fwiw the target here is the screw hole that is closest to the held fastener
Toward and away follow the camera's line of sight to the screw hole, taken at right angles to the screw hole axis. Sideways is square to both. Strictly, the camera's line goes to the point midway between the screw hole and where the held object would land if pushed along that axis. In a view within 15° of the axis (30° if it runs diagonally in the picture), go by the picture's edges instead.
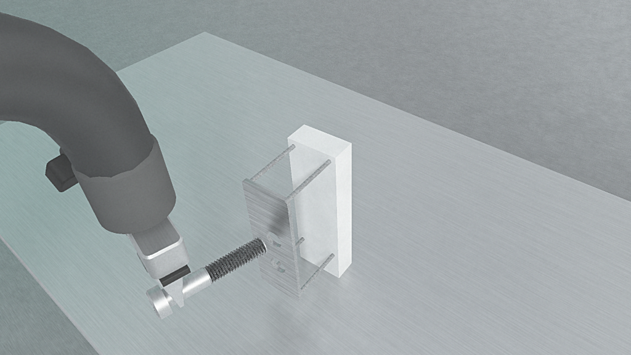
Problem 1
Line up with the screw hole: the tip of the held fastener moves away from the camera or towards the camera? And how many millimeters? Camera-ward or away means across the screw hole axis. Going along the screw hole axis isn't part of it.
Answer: Hard to tell from this view: somewhere between 12 mm towards and 2 mm towards. A closer look or another angle would help.
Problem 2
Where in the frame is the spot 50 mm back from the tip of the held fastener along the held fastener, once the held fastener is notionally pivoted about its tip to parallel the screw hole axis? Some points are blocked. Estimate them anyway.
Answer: (229, 276)
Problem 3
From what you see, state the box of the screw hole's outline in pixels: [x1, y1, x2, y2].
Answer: [266, 231, 281, 247]
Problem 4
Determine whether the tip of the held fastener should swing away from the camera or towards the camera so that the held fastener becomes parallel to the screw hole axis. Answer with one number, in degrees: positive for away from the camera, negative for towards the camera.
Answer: +10
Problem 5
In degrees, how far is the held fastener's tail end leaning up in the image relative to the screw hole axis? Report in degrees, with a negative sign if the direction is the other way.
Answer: +15
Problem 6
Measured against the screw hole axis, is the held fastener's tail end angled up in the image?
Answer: yes
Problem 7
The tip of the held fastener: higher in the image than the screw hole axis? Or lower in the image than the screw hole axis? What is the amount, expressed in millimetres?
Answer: higher, 4 mm
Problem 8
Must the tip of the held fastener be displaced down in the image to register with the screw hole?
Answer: yes
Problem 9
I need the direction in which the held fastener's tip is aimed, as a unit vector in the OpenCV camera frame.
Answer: [0.81, -0.42, 0.41]
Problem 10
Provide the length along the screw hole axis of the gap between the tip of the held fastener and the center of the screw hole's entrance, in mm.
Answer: 11 mm
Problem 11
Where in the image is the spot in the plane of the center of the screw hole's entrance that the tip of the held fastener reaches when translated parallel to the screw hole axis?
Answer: (269, 237)
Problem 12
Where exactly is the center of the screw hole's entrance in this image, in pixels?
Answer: (273, 239)
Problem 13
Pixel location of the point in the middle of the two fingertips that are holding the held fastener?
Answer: (175, 295)
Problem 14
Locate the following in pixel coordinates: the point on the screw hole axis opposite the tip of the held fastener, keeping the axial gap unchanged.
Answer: (266, 246)
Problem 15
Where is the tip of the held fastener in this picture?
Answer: (262, 244)
